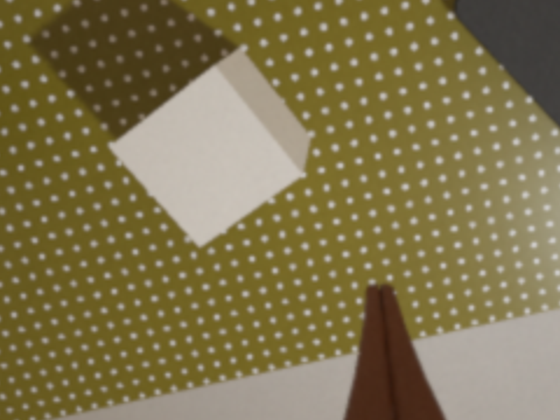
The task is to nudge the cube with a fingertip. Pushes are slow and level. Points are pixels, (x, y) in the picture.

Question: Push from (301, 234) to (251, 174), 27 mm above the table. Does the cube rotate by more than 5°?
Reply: No
